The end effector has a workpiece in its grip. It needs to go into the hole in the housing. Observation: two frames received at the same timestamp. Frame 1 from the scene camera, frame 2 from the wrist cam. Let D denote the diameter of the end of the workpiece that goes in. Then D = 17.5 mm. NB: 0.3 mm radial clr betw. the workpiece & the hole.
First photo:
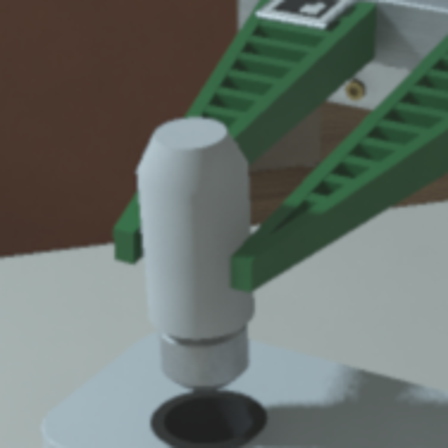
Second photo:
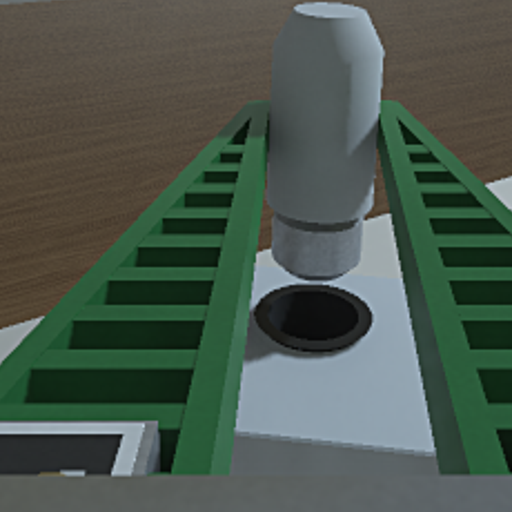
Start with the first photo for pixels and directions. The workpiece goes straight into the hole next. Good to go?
Yes. It's lined up and straight, so push it straight in.
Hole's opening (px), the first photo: (208, 419)
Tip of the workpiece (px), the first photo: (206, 375)
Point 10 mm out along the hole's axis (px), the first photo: (205, 376)
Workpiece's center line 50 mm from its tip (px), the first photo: (190, 140)
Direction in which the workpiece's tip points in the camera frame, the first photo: [0.08, 0.81, 0.58]
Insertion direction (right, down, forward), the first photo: [0.07, 0.81, 0.58]
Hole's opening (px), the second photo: (313, 314)
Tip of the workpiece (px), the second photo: (315, 265)
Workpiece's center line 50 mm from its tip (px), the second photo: (330, 17)
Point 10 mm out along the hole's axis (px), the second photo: (316, 268)
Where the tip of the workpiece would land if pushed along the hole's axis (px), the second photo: (312, 313)
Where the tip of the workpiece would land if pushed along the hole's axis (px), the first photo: (208, 420)
